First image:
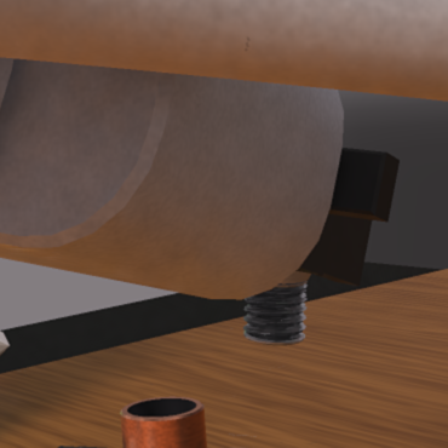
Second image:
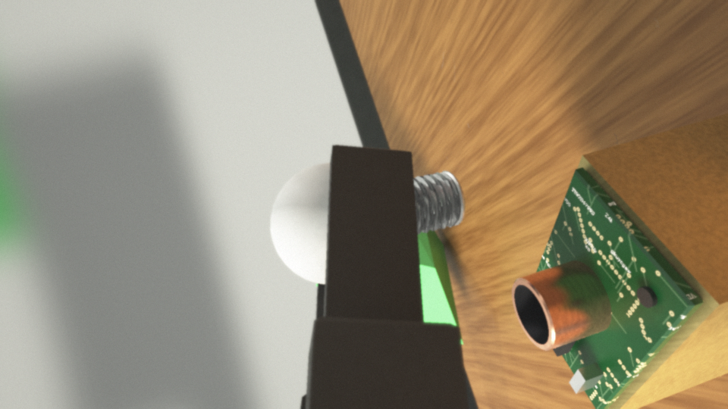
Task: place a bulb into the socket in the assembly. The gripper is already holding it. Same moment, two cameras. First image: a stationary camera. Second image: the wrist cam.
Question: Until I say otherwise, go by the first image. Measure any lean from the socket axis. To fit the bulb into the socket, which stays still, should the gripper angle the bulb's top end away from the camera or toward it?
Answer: Angle the top end 3.8 degrees away from the camera.

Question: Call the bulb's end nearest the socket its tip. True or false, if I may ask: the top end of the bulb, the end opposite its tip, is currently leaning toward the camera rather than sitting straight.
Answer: True

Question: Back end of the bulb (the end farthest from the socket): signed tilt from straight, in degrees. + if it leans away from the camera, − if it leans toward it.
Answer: -3.8°

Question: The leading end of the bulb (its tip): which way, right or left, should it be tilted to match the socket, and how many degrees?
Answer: Right, 6.6°

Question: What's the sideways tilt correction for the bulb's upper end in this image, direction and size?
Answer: Left, 6.6°

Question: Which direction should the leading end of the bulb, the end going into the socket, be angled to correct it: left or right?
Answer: right

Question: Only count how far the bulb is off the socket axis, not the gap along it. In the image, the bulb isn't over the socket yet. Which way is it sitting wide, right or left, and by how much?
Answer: Right, 25 mm

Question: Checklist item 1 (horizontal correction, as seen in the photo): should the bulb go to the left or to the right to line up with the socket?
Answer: Left

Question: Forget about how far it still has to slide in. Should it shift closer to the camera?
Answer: Yes

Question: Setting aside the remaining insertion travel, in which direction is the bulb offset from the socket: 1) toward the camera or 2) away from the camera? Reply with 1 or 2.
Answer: 2
